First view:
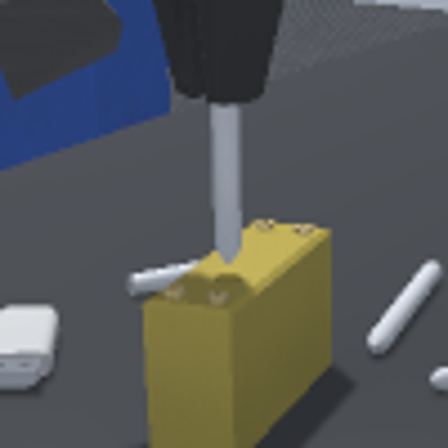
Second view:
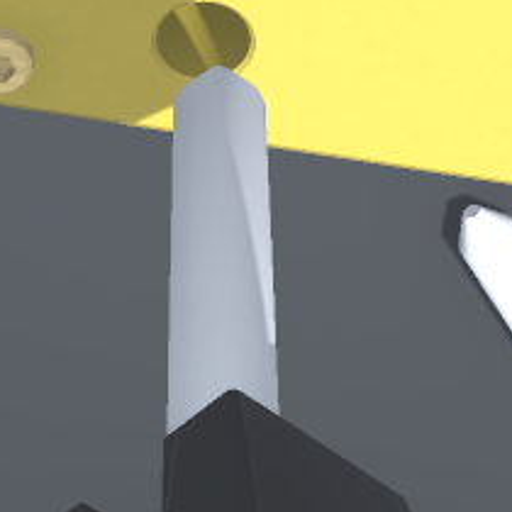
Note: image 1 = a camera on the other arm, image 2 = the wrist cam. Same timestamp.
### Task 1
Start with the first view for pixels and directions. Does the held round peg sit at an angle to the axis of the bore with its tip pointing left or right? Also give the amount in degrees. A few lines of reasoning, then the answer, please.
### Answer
Tip at [228, 261]
30 mm back along its center line: [225, 132]
If it were straight, that would be at [225, 132]
The difference has a component of 0.0 px right
At about 4.55 px/mm, that's 0.0 / 4.55 = 0.0 mm
Its tail end leans asin(0.0 / 30) = 0° that way
So: 0°

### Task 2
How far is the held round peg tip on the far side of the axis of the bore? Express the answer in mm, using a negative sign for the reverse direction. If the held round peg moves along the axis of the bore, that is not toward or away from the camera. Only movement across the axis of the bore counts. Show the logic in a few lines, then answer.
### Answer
The first view: tip at [228, 261], bore at [227, 278]
The second view: tip at [218, 76], bore at [203, 43]
Let g be the gap along the axis, d the offset away from the first view's camera, and s the offset to the right in the first view
s ≈ 0.4 mm
In the first view it looks 3.7 mm out along the axis: 0.94 g + 0.33 d = 3.7
In the second view it looks 1.0 mm across the axis (right is positive): 0.97 d + 0.23 s = 1.0
Solving: g = 3.6 mm, d = 0.9 mm
So: 0.9
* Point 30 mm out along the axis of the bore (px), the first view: [224, 149]
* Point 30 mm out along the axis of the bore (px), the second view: [204, 361]
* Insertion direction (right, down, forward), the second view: [0.02, -0.58, 0.81]
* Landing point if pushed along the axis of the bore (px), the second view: [218, 45]
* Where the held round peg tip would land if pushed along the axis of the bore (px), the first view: [229, 276]
